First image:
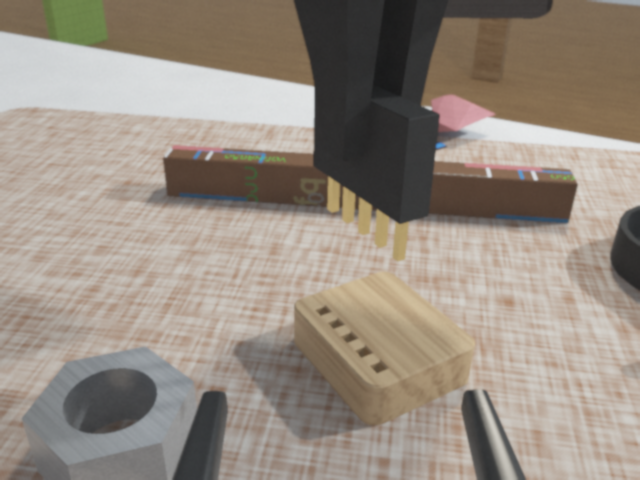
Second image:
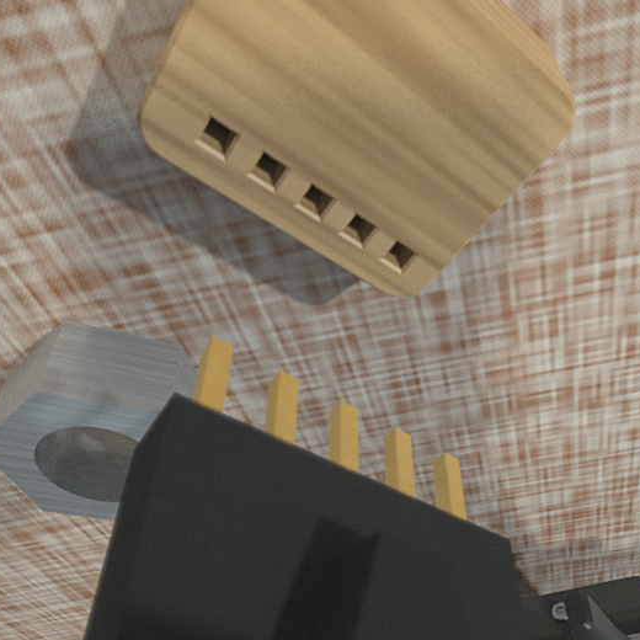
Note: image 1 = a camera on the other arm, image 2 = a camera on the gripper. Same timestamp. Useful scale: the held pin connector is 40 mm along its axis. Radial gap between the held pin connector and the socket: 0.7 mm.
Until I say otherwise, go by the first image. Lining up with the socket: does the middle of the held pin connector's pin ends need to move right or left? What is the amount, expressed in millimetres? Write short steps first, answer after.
Leading end at [363, 232], socket at [348, 336]
Gap along the axis ≈ 40.6 mm
Pushed straight in, it lands at [357, 345]
Its miss has a component of 8.8 px right
Scale that way ≈ 3.19 px/mm
Offset = 8.8 / 3.19 = 2.8 mm
Answer: 2.8 mm left
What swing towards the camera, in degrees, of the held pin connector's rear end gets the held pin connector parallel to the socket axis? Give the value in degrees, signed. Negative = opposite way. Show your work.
If it were straight, the held pin connector would be seen about 60° from end-on
It's seen about 61° from end-on
Its rear end leans 61 - 60 = 1° farther from the camera, so its leading end points closer to the camera
Answer: 1
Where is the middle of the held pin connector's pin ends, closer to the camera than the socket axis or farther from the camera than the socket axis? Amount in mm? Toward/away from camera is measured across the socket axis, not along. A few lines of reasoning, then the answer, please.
The first image: leading end at [363, 232], socket at [348, 336]
The second image: leading end at [343, 410], socket at [315, 202]
Let g be the gap along the axis, d the offset away from the first image's camera, and s the offset to the right in the first image
s ≈ 2.8 mm
In the first image it looks 28.8 mm out along the axis: 0.77 g + 0.63 d - 0.01 s = 28.8
In the second image it looks 22.5 mm out along the axis: 0.5 g - 0.79 d - 0.36 s = 22.5
Solving: g = 40.7 mm, d = -4.0 mm
Answer: 4.0 mm closer
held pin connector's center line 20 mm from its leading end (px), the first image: [367, 166]
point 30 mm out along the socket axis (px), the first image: [352, 256]
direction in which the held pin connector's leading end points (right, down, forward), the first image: [-0.02, 0.87, 0.49]
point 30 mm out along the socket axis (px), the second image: [310, 331]
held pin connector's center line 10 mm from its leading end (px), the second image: [343, 475]
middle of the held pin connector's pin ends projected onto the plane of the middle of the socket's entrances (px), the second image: [342, 221]
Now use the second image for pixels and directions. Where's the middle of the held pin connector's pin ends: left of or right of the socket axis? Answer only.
right
